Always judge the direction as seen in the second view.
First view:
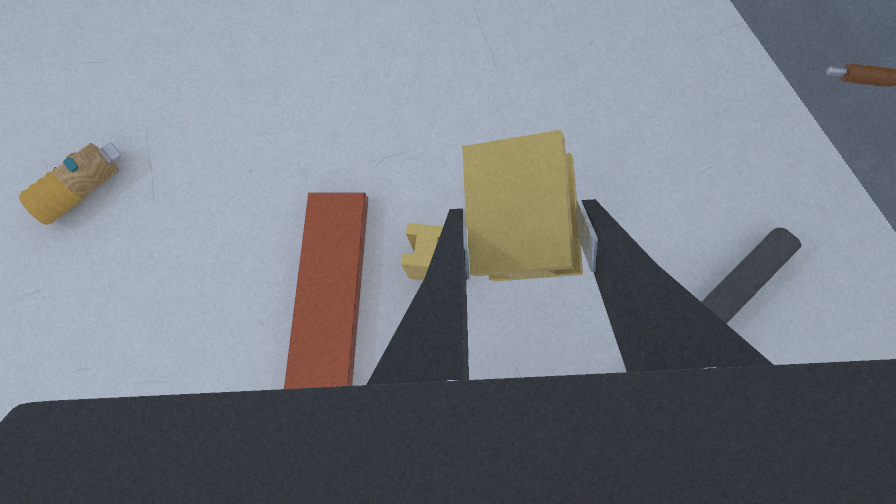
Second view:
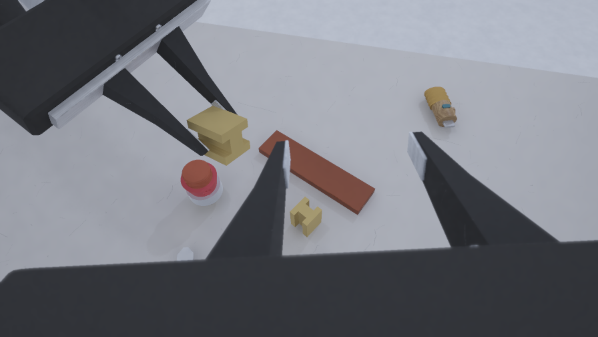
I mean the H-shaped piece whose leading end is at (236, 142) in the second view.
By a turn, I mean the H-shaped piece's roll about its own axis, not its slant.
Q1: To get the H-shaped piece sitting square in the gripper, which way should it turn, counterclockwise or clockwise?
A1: Counterclockwise
